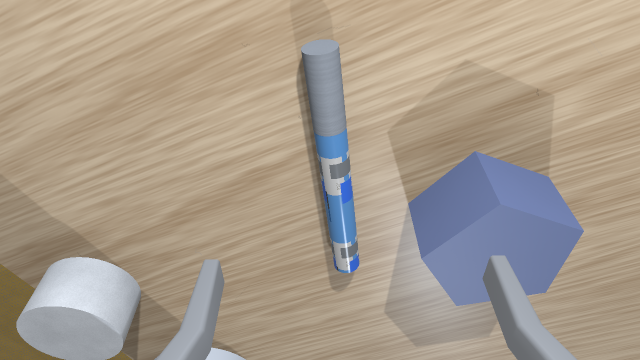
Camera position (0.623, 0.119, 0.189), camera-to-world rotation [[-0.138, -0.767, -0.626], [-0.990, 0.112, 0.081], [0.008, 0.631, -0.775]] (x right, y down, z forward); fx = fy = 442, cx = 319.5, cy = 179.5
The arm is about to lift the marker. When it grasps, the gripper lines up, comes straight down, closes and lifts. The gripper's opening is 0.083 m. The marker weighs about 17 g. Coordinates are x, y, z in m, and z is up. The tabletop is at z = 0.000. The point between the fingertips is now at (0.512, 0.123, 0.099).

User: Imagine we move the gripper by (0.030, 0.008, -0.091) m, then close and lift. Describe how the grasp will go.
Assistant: It's held firmly, and lifts cleanly.
